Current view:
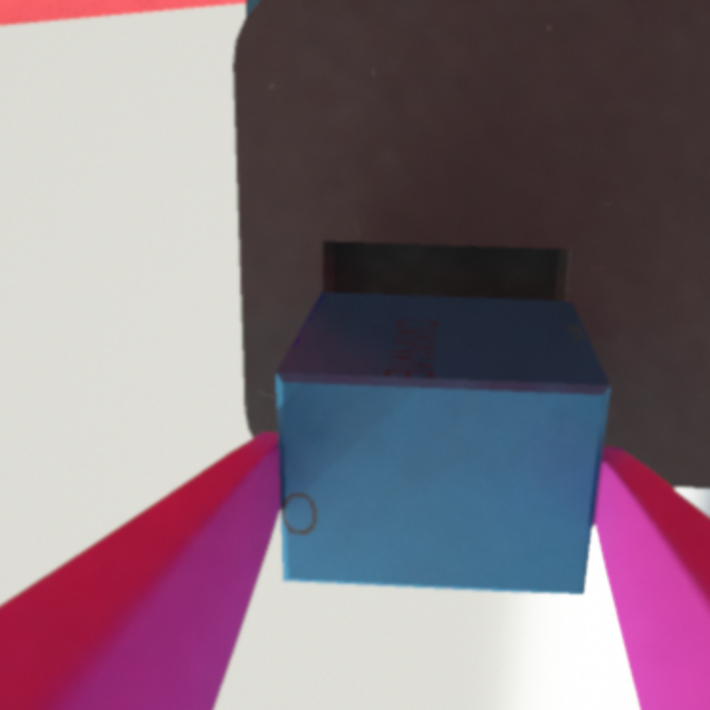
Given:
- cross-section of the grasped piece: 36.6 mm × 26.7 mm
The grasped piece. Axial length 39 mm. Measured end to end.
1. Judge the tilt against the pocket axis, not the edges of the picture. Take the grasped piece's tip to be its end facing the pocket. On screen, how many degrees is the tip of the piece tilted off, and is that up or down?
4°, up

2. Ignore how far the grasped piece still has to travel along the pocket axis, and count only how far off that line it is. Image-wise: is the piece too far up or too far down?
Too far down
